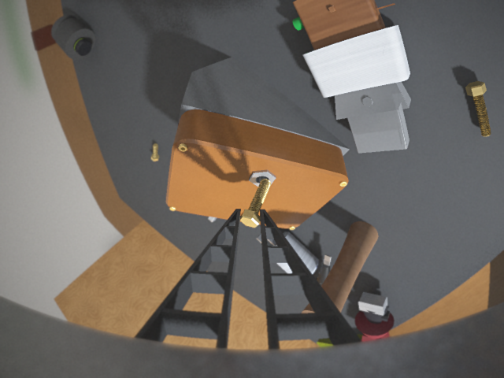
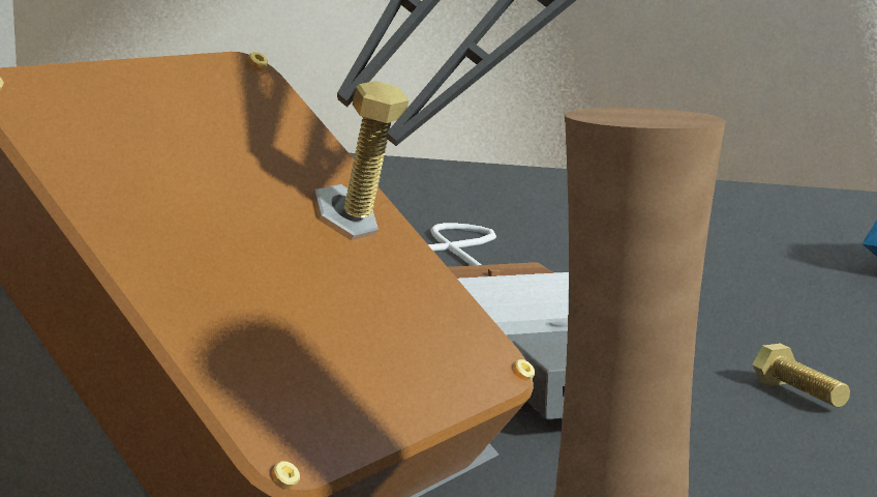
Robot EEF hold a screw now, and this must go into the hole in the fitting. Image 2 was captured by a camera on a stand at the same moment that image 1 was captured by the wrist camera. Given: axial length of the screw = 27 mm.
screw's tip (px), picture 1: [266, 181]
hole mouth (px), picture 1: [262, 180]
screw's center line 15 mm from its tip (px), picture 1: [256, 203]
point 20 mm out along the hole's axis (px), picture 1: [262, 212]
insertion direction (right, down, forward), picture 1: [0.02, -0.84, 0.54]
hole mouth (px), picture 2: [347, 208]
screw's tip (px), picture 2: [357, 211]
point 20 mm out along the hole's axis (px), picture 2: [395, 136]
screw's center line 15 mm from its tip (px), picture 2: [371, 144]
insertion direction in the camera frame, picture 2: [-0.50, 0.68, 0.54]
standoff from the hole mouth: 1.1 mm
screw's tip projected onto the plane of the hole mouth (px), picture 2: [355, 215]
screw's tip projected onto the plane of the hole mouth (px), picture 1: [266, 180]
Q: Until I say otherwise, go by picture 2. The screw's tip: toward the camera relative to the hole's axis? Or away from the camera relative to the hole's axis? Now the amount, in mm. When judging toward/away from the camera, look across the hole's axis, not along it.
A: 0.6 mm toward
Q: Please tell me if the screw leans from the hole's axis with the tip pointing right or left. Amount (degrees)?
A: 20° right
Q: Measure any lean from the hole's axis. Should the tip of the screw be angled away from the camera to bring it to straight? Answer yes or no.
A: yes
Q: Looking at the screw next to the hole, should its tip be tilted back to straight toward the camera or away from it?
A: Its tip should be tilted back away from the camera.
